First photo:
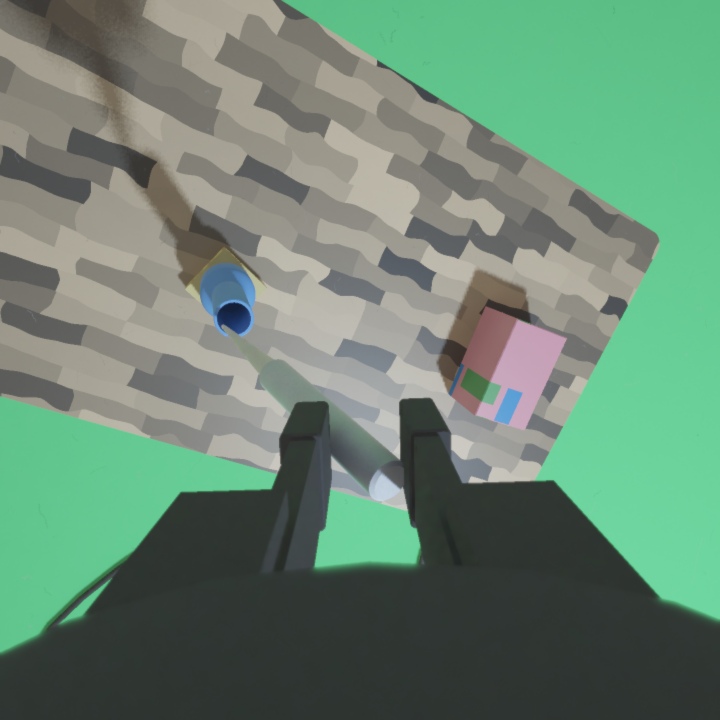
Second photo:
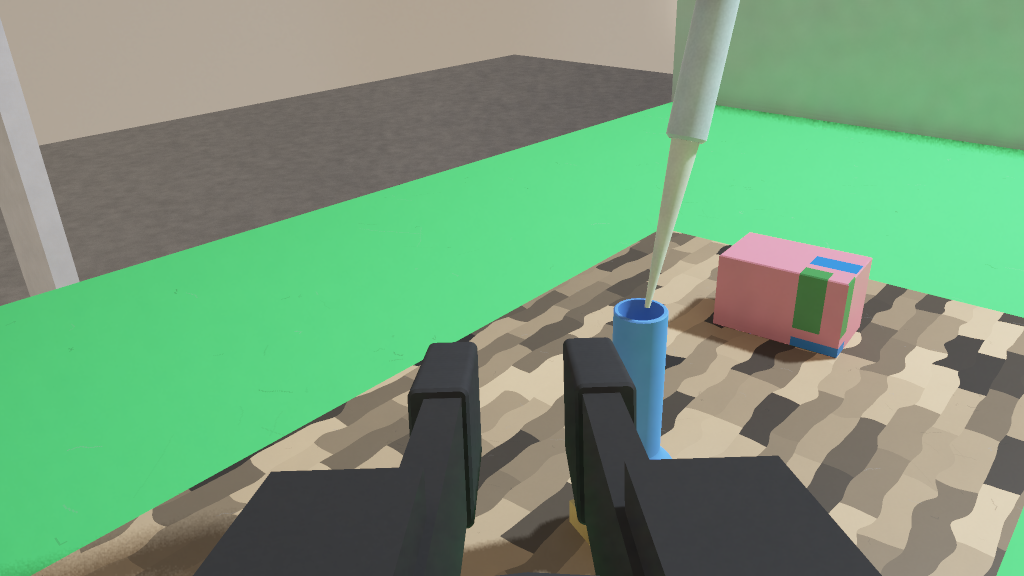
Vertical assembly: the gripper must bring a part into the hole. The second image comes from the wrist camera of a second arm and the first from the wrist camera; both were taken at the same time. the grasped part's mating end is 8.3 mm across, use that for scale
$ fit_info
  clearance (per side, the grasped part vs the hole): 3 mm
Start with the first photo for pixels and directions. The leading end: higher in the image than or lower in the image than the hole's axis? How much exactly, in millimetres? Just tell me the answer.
Lower, 2.3 mm
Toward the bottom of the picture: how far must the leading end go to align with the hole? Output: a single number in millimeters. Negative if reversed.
-2.3
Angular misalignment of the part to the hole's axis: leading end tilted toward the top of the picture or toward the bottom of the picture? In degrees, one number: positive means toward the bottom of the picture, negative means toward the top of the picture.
-8.1
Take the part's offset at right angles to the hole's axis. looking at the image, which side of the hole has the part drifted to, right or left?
left
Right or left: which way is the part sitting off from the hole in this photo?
left
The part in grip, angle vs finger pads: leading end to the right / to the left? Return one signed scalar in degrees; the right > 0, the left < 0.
-32.3
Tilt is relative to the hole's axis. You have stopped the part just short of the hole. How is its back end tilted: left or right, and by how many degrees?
Right, 17.6°
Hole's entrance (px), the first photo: [234, 318]
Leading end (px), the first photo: [223, 326]
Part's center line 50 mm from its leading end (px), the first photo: [273, 373]
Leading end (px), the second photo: [646, 307]
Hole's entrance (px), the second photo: [640, 309]
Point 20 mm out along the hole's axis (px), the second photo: [643, 250]
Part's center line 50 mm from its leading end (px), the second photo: [685, 142]
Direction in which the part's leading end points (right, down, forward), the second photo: [-0.19, 0.96, 0.18]
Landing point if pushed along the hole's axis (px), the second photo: [646, 317]
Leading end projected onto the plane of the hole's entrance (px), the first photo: [222, 324]
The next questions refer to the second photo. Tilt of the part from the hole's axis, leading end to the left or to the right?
Left
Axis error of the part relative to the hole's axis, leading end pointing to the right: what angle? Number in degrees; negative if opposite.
-9.9
